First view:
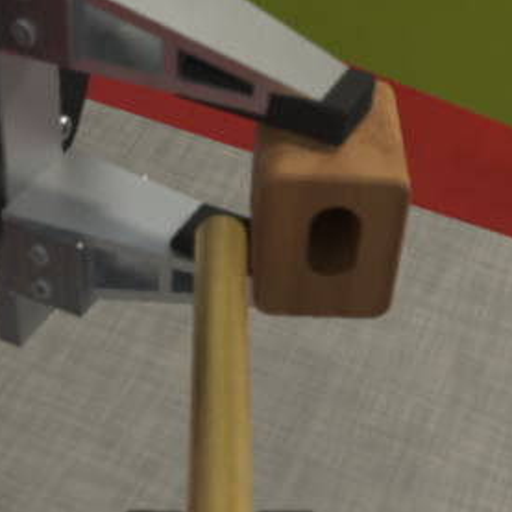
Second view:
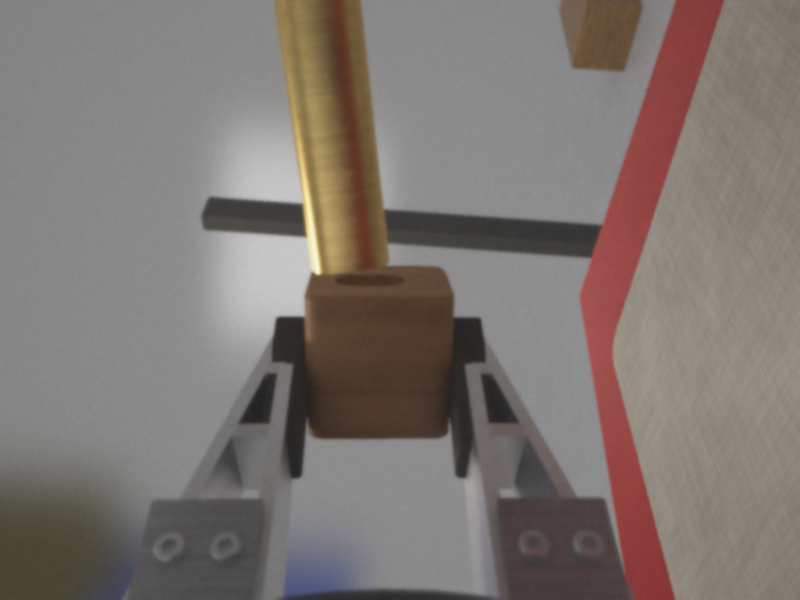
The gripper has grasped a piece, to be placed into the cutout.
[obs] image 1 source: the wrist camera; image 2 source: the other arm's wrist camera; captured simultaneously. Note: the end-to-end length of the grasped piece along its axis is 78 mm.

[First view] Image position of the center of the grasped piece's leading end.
(220, 253)
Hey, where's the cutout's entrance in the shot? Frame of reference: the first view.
(333, 243)
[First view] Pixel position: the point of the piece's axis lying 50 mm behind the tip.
(220, 459)
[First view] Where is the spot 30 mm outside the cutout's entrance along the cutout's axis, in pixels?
(346, 369)
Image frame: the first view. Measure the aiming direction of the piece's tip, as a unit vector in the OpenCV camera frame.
[-0.01, -0.64, 0.77]
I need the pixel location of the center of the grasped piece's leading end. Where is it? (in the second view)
(351, 265)
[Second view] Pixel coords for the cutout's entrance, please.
(370, 279)
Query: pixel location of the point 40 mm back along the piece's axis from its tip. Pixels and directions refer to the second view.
(319, 18)
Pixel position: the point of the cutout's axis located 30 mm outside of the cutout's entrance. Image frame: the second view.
(370, 126)
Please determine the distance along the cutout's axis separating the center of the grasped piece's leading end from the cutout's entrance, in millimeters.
8 mm
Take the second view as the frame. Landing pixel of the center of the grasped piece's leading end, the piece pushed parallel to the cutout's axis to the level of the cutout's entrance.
(351, 308)
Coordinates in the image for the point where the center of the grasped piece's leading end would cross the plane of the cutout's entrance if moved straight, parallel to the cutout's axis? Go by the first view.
(220, 223)
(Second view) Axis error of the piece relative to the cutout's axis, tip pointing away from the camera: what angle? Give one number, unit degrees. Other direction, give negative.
0
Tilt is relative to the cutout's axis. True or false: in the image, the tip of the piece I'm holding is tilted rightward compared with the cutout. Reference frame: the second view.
True
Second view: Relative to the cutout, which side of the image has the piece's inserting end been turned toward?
Right
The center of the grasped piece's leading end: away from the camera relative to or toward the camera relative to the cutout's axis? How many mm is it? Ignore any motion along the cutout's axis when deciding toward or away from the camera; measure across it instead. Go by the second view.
toward, 18 mm
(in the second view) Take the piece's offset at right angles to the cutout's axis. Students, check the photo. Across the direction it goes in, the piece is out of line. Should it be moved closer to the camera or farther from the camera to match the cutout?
Farther
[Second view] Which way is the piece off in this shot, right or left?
It's off to the left.
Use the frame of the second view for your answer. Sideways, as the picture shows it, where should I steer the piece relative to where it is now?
Further right
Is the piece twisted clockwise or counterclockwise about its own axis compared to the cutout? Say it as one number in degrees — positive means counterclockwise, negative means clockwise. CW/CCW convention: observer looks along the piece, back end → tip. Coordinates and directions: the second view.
+2
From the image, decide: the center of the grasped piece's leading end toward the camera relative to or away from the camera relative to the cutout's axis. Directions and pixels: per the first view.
toward
